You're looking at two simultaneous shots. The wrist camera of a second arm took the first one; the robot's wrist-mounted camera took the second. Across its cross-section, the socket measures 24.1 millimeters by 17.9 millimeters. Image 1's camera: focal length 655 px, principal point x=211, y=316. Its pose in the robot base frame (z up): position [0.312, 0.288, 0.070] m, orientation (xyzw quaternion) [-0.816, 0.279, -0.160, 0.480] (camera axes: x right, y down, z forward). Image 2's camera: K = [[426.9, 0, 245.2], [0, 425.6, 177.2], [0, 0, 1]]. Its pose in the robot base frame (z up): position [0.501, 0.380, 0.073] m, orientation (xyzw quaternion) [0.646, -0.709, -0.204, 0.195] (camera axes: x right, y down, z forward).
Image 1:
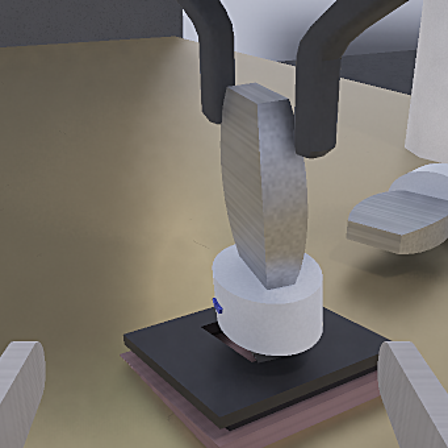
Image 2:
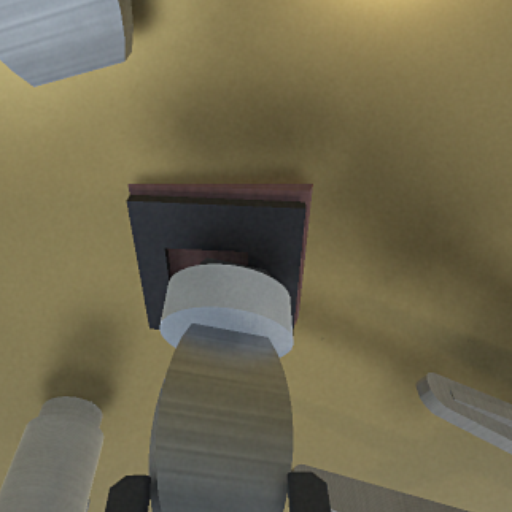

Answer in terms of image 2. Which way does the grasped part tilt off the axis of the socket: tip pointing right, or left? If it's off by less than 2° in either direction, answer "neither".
left
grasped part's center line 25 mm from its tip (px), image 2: x=226, y=357
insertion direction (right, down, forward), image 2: [0.07, -0.54, 0.84]
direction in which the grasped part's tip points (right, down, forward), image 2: [0.02, -0.61, 0.80]
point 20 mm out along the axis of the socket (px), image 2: x=196, y=328
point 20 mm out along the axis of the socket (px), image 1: x=251, y=261
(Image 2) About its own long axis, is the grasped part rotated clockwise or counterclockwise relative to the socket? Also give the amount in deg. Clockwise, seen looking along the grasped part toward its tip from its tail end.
16° clockwise
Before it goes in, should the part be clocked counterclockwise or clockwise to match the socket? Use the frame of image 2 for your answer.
counterclockwise
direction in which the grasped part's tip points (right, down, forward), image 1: [0.09, 0.86, 0.50]
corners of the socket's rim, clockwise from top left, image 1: x=200, y=326, x=254, y=309, x=309, y=341, x=252, y=362
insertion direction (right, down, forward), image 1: [0.05, 0.90, 0.43]
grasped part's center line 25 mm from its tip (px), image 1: x=264, y=248
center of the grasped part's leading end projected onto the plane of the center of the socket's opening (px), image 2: x=231, y=273
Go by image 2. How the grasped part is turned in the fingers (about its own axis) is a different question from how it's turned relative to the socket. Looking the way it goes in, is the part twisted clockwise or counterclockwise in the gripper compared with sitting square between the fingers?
It's twisted clockwise in the gripper.
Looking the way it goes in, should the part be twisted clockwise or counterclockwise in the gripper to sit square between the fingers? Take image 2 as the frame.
It should be twisted counterclockwise in the gripper.
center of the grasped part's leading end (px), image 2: x=230, y=277
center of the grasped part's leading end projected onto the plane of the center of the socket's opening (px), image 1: x=269, y=343
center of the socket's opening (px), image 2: x=207, y=272
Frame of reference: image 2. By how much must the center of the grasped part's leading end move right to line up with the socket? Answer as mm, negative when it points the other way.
-7
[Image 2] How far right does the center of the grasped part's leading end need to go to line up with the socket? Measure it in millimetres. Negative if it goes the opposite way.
-7
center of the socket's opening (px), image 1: x=253, y=333
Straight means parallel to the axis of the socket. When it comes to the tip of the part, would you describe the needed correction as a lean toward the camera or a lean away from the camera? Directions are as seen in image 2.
Away
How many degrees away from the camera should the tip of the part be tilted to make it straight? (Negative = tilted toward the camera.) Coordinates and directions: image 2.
4°
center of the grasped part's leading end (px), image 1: x=269, y=339
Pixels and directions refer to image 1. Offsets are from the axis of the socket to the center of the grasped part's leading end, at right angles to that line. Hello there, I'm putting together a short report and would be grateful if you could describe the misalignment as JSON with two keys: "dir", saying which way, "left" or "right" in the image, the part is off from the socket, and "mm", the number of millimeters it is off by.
{"dir": "right", "mm": 4}
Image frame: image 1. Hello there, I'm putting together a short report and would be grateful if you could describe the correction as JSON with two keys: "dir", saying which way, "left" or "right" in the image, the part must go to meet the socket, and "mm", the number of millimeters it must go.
{"dir": "left", "mm": 4}
